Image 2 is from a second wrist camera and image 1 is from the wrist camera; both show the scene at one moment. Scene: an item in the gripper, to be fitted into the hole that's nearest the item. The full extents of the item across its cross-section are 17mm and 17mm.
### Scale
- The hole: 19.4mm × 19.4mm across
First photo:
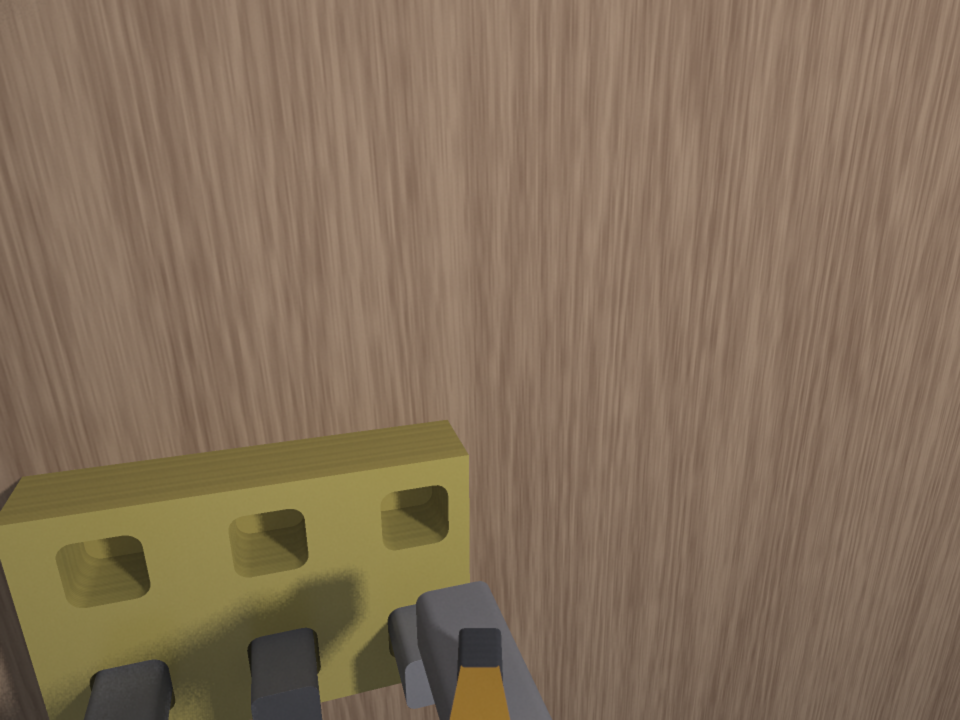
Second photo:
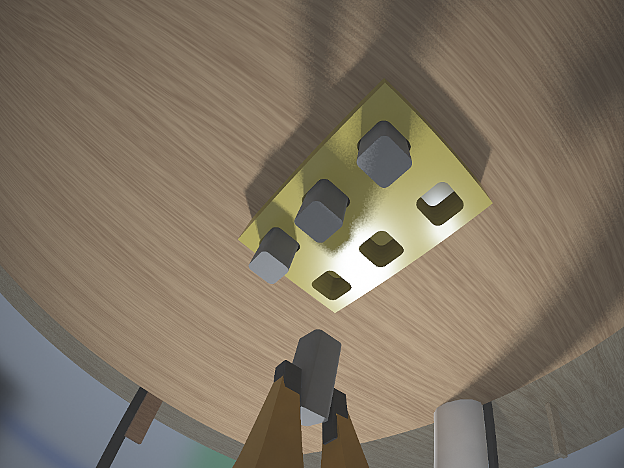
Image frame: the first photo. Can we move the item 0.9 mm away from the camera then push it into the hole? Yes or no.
Yes. It's already straight, so go ahead.
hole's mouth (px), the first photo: [415, 518]
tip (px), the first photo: [453, 616]
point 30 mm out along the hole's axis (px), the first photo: [441, 585]
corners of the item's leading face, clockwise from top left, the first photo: [415, 593], [489, 578], [488, 637], [417, 654]
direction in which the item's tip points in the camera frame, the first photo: [-0.29, -0.34, 0.89]
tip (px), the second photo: [320, 342]
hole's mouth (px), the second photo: [331, 286]
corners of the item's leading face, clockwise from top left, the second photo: [296, 340], [318, 327], [344, 344], [321, 356]
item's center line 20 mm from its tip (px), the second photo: [312, 376]
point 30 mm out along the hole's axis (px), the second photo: [322, 324]
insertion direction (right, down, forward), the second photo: [0.20, -0.55, 0.81]
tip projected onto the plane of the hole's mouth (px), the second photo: [332, 286]
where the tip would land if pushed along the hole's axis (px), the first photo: [414, 515]
